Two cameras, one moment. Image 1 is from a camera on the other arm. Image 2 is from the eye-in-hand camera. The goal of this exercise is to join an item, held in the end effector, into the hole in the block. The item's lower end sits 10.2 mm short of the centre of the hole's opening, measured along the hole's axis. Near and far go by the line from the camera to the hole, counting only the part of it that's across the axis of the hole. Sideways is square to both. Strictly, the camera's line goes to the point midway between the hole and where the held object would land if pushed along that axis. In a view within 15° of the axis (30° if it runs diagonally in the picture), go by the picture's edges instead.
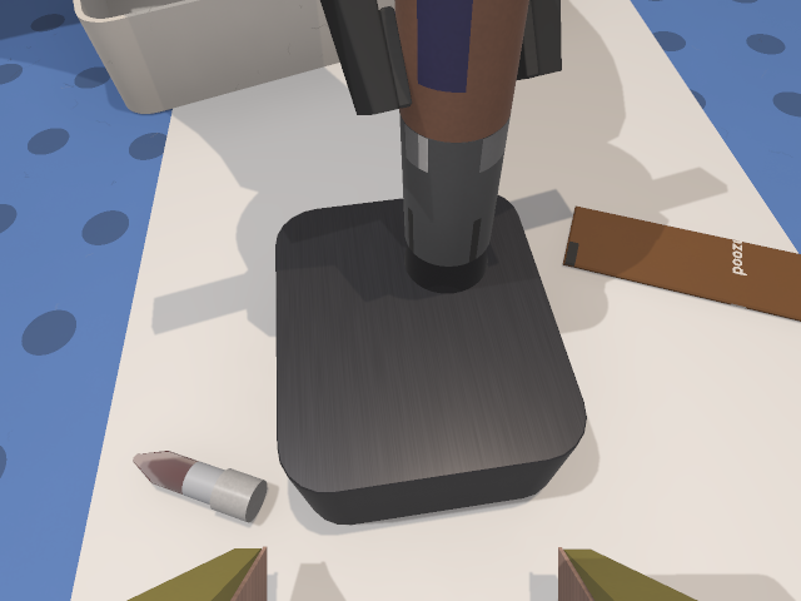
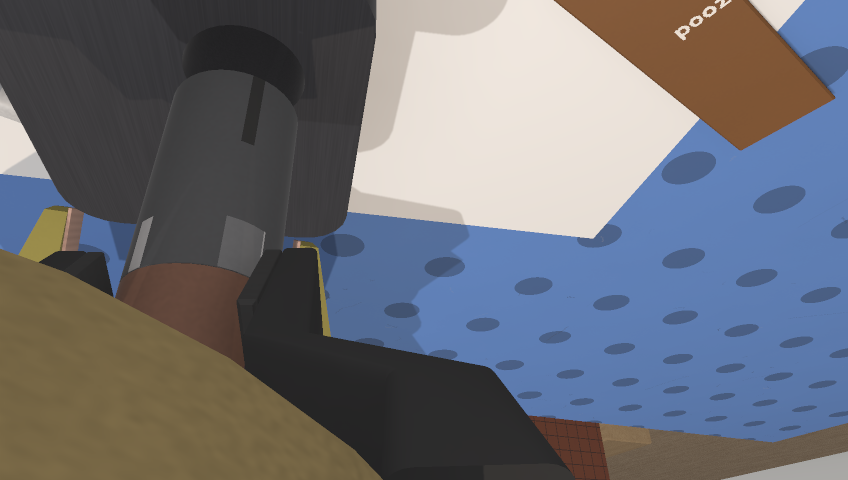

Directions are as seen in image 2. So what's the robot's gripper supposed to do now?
It's lined up and straight, so slide it straight in.
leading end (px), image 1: (447, 233)
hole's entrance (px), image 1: (445, 259)
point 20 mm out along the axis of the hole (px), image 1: (449, 205)
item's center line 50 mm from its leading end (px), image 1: (459, 35)
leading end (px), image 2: (237, 115)
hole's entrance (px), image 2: (244, 75)
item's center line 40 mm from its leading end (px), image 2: (195, 323)
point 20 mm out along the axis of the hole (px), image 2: (228, 157)
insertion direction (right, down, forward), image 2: [-0.03, -0.84, 0.54]
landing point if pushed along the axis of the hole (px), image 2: (245, 75)
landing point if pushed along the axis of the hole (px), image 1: (445, 259)
